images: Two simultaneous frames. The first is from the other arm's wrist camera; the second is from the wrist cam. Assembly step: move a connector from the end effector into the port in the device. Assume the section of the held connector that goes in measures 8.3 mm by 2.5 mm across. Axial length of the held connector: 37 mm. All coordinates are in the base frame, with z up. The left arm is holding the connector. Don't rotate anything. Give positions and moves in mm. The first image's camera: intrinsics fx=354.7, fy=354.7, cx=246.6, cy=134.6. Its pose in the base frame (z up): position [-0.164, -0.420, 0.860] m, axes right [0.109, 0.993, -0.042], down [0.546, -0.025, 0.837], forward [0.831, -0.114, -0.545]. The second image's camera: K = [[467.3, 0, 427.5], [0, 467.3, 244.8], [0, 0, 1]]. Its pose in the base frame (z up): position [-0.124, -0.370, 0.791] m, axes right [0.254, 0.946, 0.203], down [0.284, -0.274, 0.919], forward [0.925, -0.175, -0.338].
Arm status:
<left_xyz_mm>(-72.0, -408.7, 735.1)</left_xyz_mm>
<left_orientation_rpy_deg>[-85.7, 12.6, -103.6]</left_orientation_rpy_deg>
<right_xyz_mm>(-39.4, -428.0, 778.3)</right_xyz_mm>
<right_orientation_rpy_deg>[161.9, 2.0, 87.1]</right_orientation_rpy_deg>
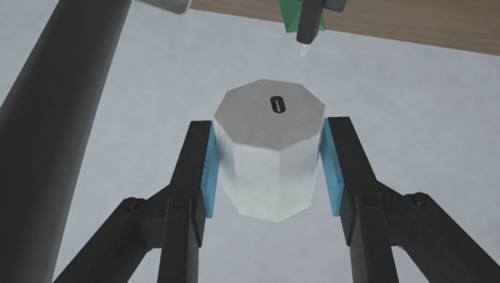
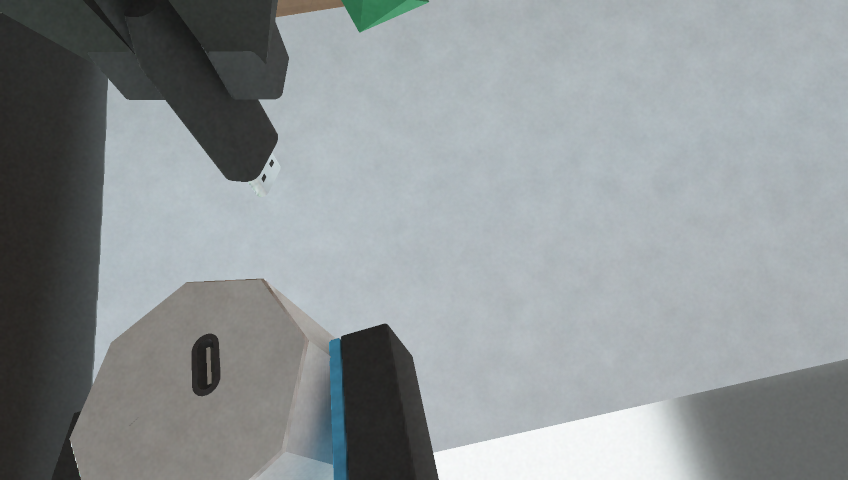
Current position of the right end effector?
(-39.4, -428.0, 778.3)
